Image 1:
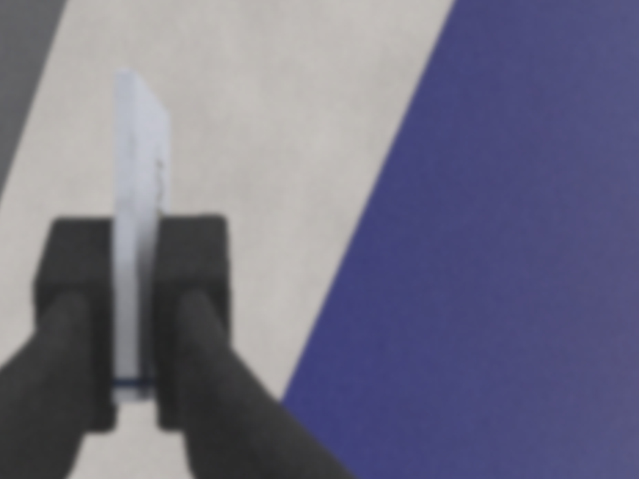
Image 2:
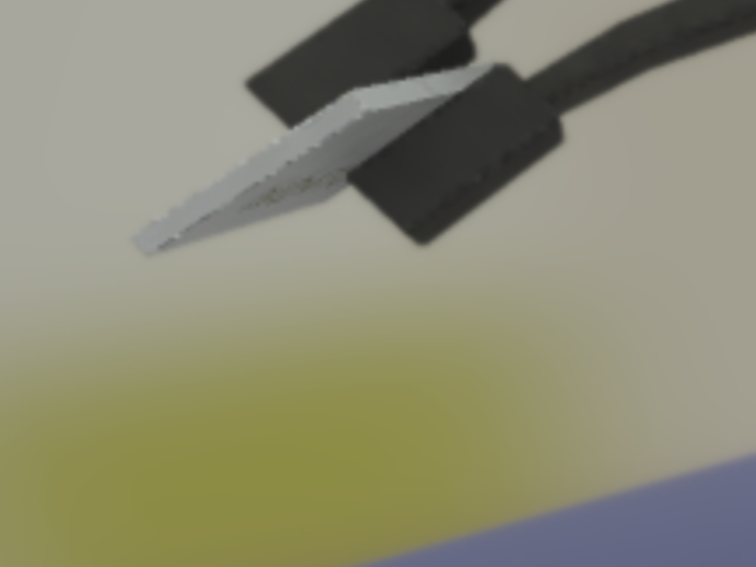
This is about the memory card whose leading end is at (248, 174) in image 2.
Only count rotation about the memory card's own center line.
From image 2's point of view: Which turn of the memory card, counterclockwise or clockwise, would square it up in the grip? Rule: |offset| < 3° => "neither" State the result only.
Counterclockwise
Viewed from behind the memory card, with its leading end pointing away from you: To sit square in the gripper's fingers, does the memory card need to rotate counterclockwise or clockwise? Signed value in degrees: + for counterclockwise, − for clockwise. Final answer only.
-6.2
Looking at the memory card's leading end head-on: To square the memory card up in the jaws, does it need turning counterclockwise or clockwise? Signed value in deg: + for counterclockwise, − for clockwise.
+6.2
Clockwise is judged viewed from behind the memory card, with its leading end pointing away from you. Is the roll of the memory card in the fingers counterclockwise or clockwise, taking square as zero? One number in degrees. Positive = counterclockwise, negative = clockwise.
+6.2
